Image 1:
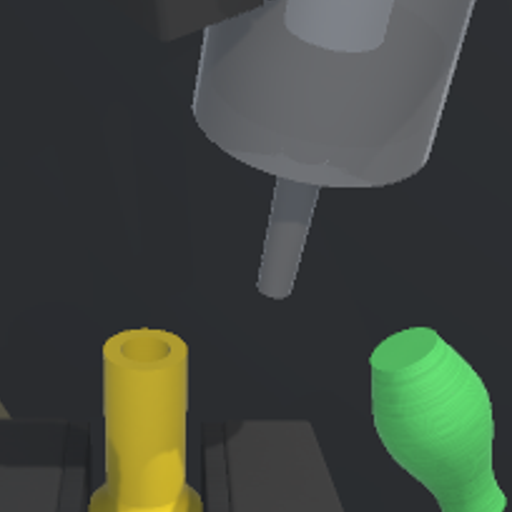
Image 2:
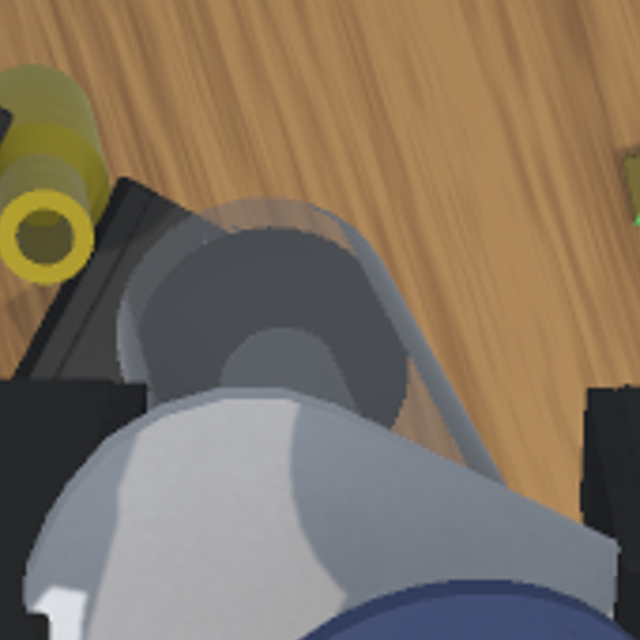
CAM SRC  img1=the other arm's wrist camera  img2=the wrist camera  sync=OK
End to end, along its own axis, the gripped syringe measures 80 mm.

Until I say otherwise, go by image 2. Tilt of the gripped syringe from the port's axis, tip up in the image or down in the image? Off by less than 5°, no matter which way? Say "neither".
Up
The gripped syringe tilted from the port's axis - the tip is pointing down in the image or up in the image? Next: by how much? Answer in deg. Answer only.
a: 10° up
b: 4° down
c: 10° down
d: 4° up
a
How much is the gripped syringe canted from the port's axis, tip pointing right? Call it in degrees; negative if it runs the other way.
-3
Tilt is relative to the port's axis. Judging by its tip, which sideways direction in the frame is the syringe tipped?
Left
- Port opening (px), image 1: [145, 349]
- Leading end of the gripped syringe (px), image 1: [274, 288]
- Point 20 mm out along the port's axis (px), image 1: [145, 155]
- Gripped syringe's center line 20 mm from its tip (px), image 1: [315, 108]
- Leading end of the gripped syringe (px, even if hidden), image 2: [223, 241]
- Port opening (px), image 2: [45, 237]
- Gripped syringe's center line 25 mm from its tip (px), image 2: [273, 365]
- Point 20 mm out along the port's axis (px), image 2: [50, 294]
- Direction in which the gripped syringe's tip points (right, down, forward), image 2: [-0.26, -0.48, 0.84]
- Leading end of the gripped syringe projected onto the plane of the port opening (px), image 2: [219, 233]
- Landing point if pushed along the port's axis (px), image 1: [272, 313]
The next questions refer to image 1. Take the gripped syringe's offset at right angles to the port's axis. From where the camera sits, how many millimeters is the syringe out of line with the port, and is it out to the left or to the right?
13 mm, to the right
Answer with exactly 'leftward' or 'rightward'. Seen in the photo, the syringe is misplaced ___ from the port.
rightward
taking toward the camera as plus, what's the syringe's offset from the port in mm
-8 mm
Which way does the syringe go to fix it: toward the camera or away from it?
Toward the camera, 8 mm.
